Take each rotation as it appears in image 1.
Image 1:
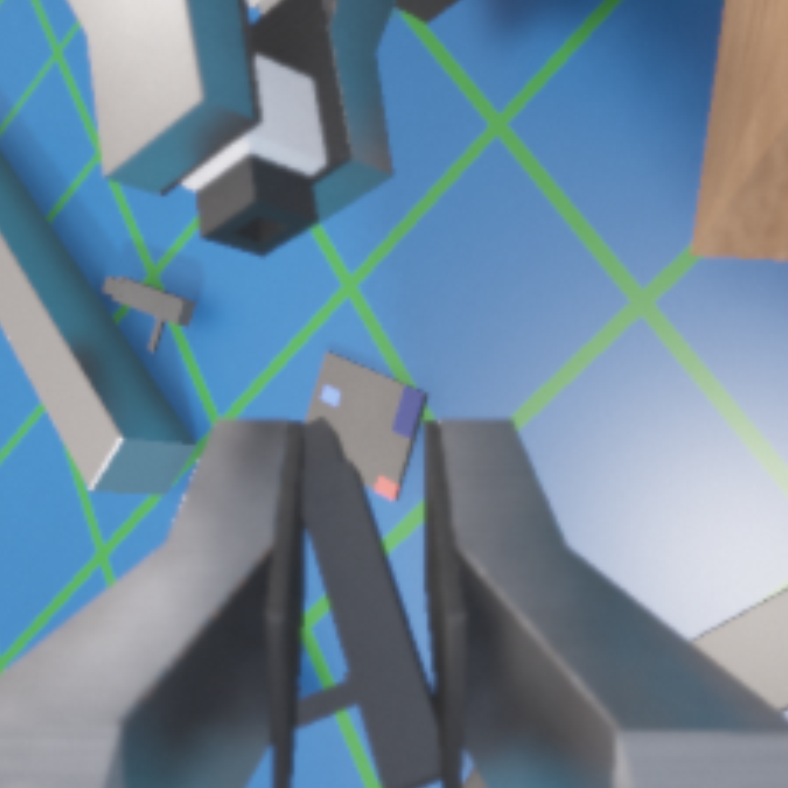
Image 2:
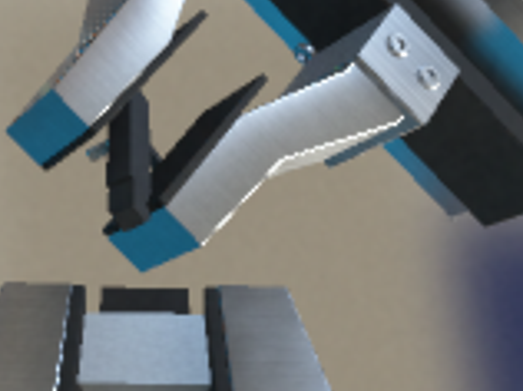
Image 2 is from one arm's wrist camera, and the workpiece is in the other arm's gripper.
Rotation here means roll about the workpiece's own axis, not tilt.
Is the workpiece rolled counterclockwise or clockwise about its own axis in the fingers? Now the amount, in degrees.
16° counterclockwise
